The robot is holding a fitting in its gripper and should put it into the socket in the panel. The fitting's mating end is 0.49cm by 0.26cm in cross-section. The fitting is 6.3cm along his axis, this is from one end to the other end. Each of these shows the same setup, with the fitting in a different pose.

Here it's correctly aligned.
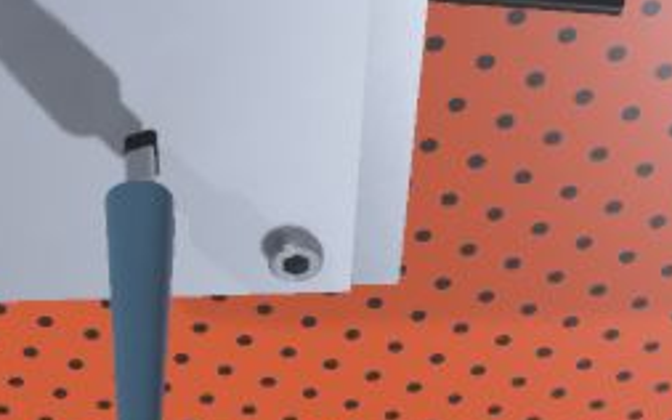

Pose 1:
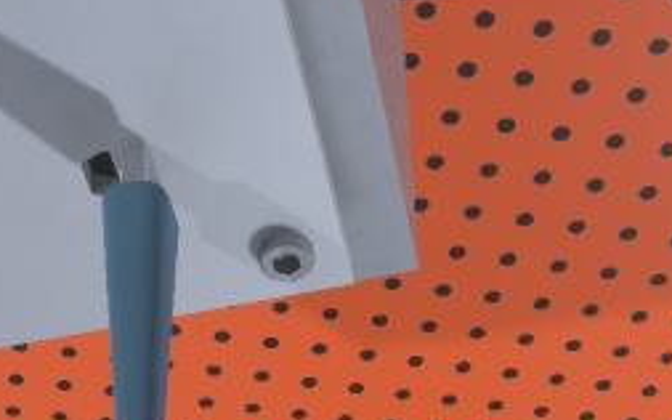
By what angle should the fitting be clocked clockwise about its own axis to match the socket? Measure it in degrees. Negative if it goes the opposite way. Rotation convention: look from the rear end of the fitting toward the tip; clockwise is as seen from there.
-1
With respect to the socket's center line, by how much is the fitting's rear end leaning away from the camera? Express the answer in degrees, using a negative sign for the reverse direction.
2

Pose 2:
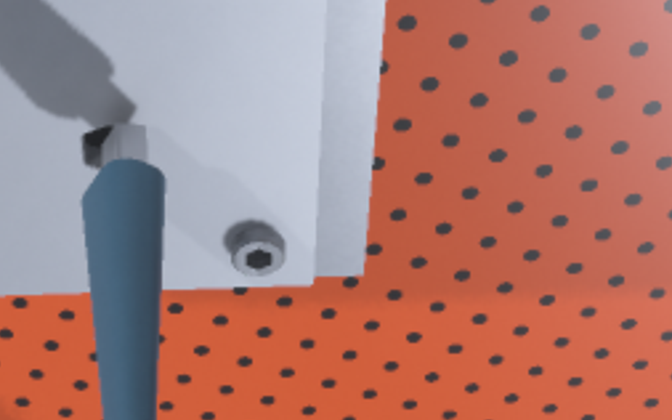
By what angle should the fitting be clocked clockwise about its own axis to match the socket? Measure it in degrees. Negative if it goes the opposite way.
-30
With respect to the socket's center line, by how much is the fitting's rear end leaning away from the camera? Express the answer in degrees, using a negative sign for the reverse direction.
3

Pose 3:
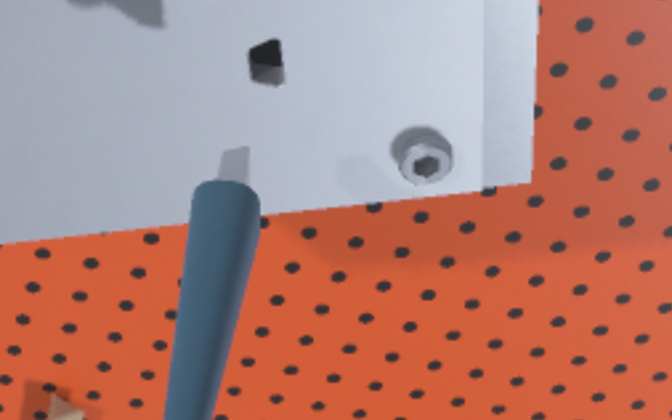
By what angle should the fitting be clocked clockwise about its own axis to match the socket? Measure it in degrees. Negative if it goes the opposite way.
-6
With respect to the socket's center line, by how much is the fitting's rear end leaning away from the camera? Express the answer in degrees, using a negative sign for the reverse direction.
0

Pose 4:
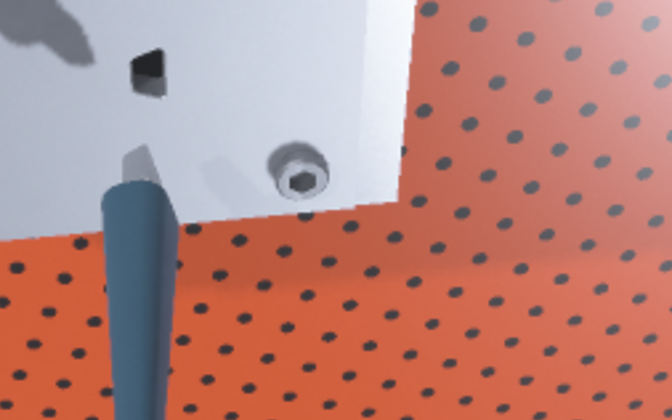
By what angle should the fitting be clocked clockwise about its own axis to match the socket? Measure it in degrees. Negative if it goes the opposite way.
14
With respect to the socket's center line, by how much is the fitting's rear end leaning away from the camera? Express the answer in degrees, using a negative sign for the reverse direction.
0

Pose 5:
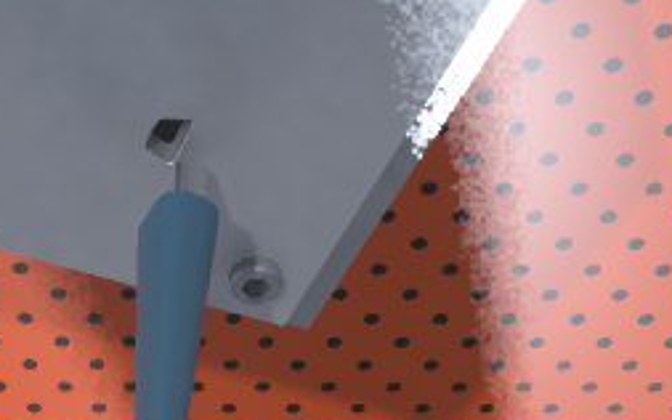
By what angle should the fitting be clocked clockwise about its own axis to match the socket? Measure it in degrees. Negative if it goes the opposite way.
-4
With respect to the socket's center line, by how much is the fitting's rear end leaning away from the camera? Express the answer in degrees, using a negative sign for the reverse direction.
-2

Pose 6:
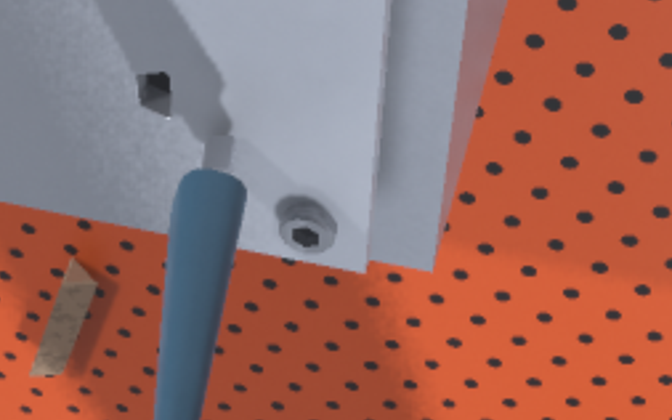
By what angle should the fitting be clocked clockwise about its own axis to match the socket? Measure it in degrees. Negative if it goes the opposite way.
-16
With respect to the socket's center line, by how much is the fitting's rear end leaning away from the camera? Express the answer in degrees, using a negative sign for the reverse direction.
-6

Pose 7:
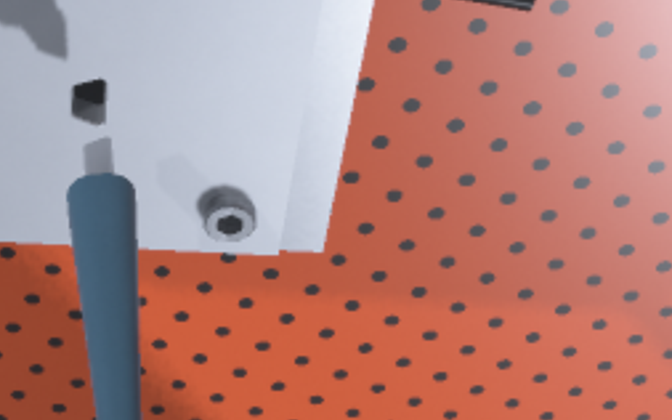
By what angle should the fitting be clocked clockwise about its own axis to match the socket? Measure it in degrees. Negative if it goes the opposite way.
5
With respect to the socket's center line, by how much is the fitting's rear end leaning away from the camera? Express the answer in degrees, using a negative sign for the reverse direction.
0
